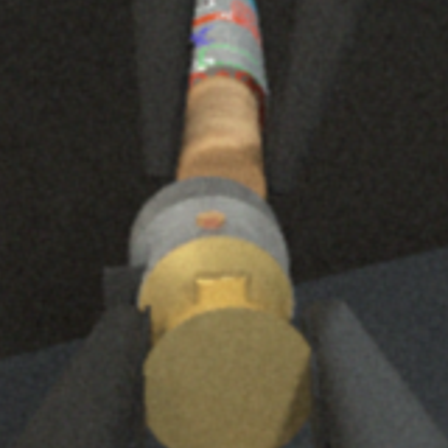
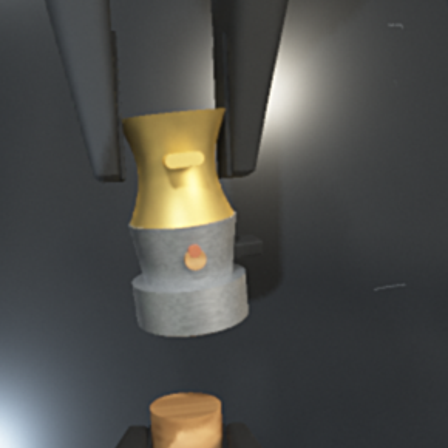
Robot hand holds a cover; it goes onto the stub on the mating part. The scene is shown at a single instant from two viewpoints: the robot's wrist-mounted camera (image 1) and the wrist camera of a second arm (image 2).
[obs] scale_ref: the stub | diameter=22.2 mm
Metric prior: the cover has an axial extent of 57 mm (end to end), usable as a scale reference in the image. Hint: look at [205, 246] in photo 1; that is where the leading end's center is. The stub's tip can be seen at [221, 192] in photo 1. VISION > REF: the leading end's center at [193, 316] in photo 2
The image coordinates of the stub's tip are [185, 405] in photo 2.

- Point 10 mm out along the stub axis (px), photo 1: [221, 211]
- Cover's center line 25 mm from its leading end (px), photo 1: [214, 297]
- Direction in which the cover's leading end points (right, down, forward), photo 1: [-0.12, -0.27, 0.96]
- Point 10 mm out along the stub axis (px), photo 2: [183, 374]
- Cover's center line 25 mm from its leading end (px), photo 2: [183, 234]
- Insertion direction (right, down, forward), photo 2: [0.04, 0.98, 0.19]
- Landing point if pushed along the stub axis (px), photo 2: [197, 405]
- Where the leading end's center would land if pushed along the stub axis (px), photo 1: [206, 187]
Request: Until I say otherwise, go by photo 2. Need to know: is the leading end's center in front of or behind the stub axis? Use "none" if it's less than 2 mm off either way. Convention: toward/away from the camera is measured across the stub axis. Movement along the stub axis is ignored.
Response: none
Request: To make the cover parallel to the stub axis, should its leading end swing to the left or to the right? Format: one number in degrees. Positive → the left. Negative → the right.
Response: 4
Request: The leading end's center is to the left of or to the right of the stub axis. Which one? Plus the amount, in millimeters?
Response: Right, 3.7 mm
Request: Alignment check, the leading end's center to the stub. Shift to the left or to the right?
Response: Left
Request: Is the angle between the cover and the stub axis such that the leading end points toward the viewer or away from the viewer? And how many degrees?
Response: Away, 7 deg
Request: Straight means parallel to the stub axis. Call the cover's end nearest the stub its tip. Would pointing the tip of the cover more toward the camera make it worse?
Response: No
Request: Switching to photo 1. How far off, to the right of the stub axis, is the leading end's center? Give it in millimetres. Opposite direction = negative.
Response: -3.6
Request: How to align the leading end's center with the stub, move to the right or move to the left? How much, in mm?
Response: Right, 3.6 mm
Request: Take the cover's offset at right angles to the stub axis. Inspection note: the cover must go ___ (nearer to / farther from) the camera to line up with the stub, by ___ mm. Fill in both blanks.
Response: Farther from, 1.4 mm
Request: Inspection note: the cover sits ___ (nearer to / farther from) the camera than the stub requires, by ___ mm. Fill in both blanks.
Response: Nearer to, 1.4 mm
